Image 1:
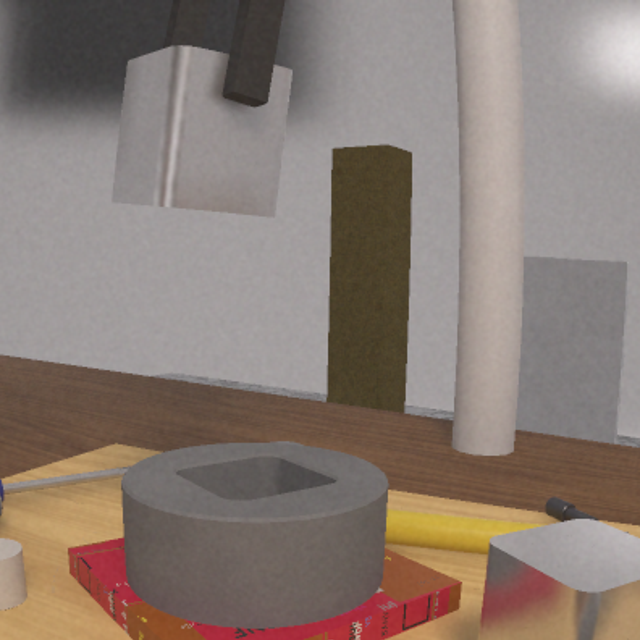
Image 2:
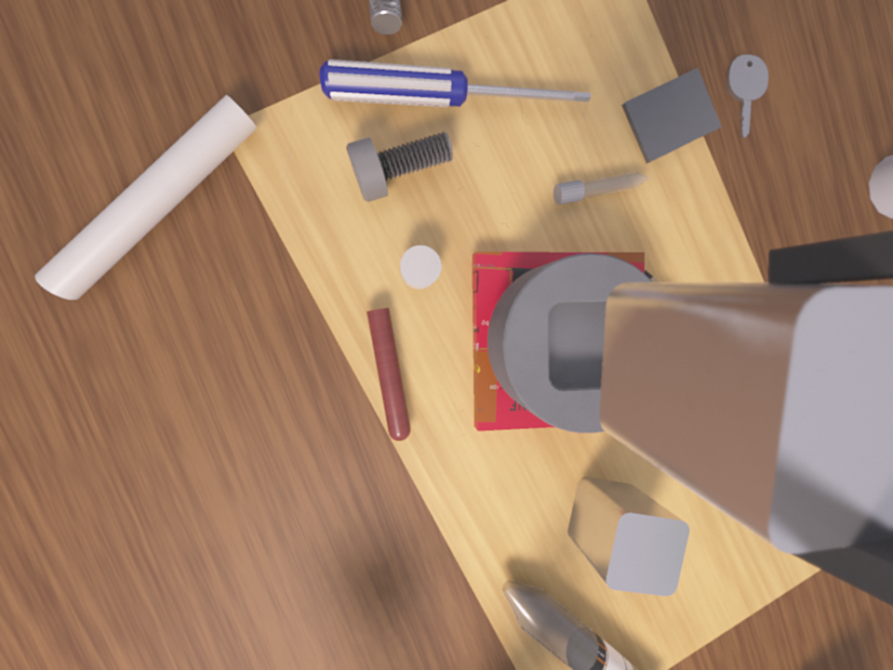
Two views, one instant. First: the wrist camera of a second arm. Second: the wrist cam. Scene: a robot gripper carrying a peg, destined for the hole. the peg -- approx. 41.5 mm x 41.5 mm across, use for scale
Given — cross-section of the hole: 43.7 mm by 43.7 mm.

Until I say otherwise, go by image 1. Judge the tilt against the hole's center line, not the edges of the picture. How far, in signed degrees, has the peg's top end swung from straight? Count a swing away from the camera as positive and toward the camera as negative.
-4°
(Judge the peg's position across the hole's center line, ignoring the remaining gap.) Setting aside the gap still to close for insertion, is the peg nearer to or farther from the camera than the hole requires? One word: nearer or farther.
nearer
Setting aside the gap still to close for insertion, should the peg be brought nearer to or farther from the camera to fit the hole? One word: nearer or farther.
farther
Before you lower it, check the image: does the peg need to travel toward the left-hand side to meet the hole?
No
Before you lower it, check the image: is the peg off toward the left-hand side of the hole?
Yes
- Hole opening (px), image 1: [254, 474]
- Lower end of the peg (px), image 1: [191, 209]
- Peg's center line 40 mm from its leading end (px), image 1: [205, 85]
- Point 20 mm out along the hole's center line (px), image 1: [255, 417]
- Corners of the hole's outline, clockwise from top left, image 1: [169, 468], [271, 452], [344, 479], [233, 502]
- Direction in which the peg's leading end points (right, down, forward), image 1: [-0.12, 0.96, 0.24]
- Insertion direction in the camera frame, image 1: [-0.02, 0.98, 0.18]
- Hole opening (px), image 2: [591, 345]
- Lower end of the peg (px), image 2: [672, 359]
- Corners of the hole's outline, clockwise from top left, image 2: [549, 302], [632, 301], [631, 386], [550, 389]
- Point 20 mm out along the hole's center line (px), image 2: [613, 348]
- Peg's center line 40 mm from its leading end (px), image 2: [844, 407]
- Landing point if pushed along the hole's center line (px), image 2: [547, 340]
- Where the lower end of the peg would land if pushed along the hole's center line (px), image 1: [191, 482]
